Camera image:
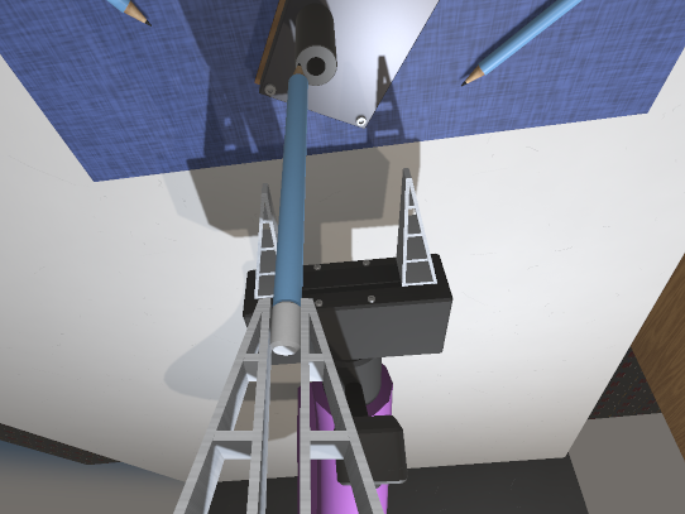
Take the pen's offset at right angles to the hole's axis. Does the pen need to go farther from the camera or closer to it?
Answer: Farther from the camera, by 8 mm.
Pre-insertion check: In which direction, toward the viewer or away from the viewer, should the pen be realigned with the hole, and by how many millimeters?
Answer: Away from the viewer, 8 mm
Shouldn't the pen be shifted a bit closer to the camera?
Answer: No
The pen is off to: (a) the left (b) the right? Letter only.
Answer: a
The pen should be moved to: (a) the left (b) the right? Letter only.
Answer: b
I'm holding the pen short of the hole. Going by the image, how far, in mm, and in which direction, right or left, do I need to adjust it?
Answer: 7 mm, right
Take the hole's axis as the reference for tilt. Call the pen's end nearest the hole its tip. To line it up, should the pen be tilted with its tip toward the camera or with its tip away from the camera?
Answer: Tilt it 2° with its tip away from the camera.
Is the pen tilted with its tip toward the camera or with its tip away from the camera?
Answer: It's tilted 2° with its tip toward the camera.
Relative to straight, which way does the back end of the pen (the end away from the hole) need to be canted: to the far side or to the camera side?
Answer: Camera side
